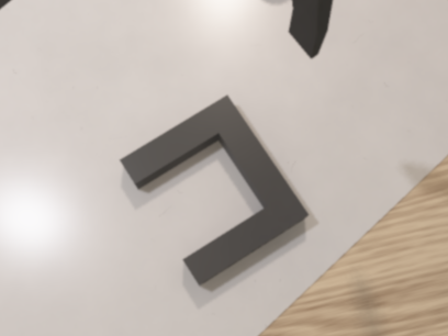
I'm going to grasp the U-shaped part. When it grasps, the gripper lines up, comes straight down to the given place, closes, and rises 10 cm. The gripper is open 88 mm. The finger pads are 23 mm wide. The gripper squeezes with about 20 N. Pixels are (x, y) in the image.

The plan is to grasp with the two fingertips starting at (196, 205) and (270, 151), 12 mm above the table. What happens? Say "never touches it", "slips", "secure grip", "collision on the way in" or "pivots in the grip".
secure grip
